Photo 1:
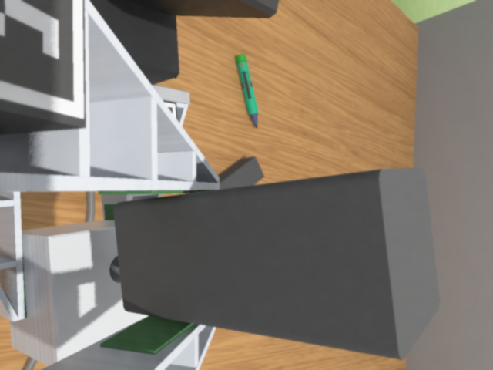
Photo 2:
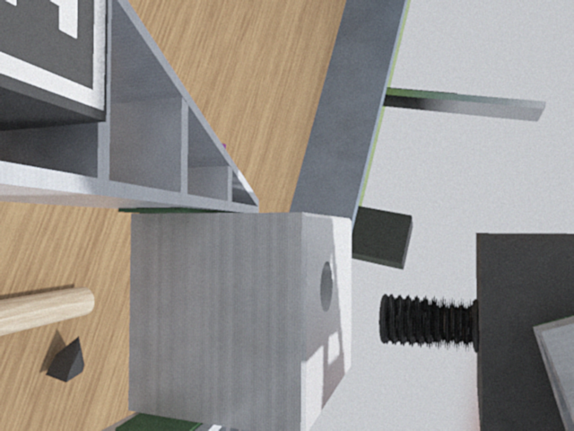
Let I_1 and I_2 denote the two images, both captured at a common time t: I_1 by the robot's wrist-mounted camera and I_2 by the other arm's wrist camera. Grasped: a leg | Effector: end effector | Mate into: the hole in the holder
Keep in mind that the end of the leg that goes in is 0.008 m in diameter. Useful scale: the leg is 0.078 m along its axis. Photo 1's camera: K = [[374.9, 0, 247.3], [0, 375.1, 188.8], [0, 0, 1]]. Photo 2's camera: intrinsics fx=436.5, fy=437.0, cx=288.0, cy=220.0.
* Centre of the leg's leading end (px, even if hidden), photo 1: (132,248)
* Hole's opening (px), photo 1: (122,268)
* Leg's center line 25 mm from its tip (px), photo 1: (191,248)
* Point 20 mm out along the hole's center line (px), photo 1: (163,274)
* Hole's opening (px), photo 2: (326,286)
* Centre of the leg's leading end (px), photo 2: (382,318)
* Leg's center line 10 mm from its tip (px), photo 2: (450,323)
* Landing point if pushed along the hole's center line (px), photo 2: (315,313)
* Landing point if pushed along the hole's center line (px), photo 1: (110,246)
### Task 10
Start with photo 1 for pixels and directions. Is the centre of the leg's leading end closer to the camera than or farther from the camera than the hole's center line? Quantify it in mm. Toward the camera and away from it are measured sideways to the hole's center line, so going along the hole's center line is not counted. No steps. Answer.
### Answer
5.6 mm closer
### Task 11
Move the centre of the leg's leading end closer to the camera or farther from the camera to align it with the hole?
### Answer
Farther
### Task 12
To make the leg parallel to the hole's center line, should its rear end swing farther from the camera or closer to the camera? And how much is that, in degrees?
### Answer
1 deg farther
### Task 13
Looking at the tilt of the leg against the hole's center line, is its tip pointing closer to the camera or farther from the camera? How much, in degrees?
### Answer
1 deg farther
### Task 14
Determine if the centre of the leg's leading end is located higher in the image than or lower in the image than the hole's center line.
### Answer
Higher
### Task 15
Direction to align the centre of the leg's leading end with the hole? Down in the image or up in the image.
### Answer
Down
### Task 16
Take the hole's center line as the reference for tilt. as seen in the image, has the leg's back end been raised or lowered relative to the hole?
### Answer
it's been raised.
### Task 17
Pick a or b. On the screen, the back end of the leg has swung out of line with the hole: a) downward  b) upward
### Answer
b
